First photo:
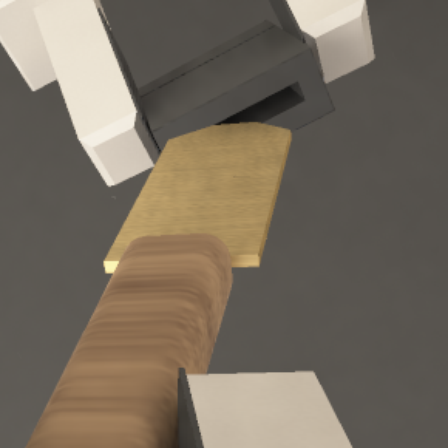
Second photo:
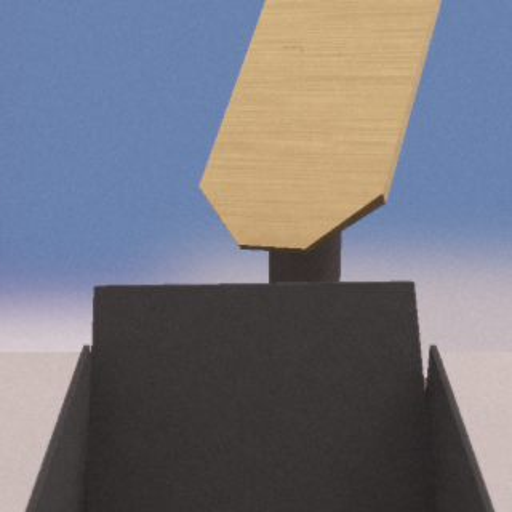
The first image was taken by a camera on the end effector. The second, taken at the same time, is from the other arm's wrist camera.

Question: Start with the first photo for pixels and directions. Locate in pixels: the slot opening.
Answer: (243, 121)
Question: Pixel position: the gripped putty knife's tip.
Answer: (234, 126)
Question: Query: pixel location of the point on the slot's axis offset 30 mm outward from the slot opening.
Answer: (268, 153)
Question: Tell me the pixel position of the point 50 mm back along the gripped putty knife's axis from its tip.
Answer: (193, 229)
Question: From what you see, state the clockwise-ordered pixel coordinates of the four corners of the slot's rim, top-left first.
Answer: (182, 141), (297, 81), (305, 100), (190, 159)
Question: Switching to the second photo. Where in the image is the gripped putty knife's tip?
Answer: (272, 249)
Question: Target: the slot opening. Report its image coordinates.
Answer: (253, 311)
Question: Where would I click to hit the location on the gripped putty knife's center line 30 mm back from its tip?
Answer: (333, 57)
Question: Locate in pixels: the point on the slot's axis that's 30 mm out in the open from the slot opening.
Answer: (247, 104)
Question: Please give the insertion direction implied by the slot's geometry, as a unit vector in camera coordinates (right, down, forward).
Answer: [0.03, 0.93, -0.37]
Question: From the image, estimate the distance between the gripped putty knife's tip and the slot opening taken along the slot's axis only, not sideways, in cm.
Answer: 0.74 cm
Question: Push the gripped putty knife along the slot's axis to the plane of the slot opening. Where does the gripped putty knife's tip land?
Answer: (274, 303)
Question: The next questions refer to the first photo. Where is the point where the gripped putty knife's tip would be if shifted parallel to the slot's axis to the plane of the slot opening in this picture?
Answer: (229, 118)
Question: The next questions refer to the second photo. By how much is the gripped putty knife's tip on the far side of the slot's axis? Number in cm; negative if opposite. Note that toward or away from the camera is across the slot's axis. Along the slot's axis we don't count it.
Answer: -0.17
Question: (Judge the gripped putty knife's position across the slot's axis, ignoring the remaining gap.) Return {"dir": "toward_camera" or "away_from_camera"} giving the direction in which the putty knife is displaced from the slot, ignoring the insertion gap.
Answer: {"dir": "toward_camera"}
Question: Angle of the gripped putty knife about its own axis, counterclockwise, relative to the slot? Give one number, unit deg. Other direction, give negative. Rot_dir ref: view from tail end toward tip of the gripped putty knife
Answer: -19
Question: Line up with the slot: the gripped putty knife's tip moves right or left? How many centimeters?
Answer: left, 0.25 cm
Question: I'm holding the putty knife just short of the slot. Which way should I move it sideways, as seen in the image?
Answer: Left.
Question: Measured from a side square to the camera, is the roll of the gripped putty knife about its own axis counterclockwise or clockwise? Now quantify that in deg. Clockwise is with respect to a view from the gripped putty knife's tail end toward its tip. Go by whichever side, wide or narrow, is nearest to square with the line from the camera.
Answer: clockwise, 26 degrees
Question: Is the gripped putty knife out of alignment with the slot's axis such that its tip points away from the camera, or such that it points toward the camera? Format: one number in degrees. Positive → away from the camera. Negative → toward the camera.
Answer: -1
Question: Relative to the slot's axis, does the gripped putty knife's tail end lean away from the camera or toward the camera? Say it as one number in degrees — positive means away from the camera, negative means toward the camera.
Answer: 1
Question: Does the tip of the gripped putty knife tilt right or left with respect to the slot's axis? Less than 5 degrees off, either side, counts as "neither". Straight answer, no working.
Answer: left
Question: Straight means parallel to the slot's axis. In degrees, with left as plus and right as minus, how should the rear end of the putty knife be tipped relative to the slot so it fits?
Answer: +17°
